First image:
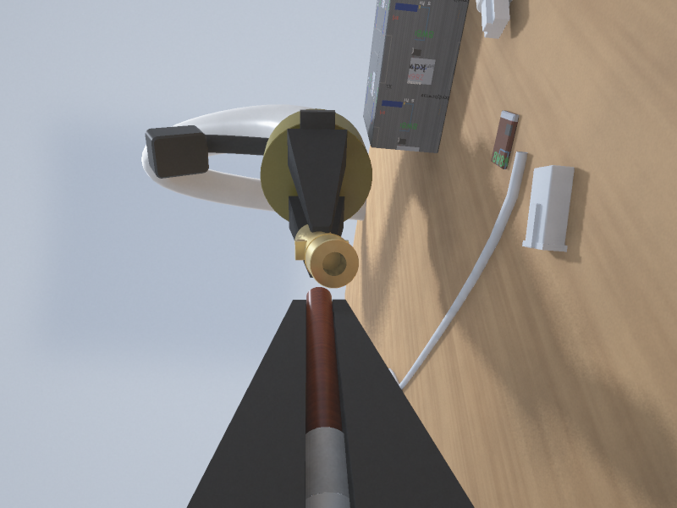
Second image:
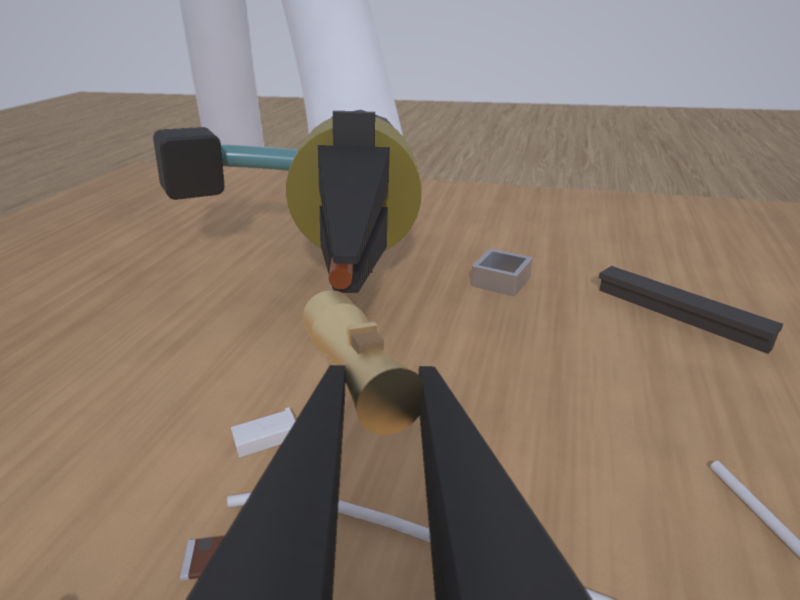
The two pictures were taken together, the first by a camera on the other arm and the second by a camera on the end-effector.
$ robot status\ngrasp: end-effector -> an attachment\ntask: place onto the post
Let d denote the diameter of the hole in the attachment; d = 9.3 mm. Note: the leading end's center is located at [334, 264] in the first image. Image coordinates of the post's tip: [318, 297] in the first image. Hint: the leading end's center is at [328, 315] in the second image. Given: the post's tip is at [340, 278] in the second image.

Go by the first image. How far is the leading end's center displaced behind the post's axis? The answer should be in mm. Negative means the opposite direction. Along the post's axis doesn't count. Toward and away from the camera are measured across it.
-3

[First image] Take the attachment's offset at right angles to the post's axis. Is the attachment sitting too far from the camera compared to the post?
No

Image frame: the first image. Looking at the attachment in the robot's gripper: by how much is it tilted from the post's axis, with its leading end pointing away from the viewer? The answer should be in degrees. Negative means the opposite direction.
-19.2

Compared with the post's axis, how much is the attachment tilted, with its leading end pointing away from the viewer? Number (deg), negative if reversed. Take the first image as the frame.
-19.2

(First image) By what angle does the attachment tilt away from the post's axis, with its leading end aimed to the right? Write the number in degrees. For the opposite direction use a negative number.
+7.7

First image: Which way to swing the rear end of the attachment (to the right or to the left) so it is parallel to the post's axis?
right

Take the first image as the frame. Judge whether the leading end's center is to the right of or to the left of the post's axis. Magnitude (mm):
right, 7 mm

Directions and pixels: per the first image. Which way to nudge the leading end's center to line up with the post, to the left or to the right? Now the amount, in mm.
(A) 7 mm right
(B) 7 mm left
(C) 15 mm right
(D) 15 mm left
B
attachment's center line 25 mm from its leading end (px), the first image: [325, 254]
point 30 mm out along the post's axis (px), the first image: [317, 256]
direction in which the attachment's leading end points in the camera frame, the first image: [0.16, 0.16, -0.97]
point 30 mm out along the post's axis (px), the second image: [335, 316]
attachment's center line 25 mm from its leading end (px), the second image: [348, 342]
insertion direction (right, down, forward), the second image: [-0.03, -0.46, 0.89]
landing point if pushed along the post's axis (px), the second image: [331, 293]
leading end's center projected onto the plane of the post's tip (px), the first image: [337, 289]

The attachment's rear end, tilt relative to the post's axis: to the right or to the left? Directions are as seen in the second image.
right
